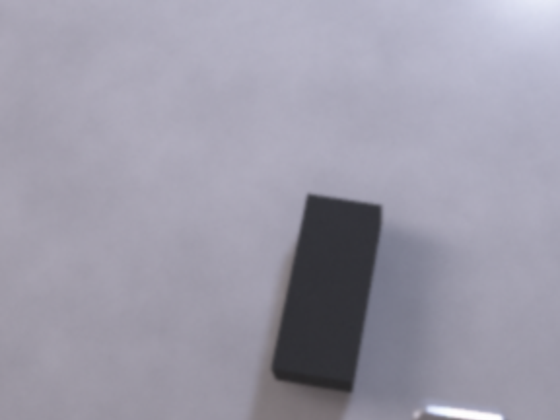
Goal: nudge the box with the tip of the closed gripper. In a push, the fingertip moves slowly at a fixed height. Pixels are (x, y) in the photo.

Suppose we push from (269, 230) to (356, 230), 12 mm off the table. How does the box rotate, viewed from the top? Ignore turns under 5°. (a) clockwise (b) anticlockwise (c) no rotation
a
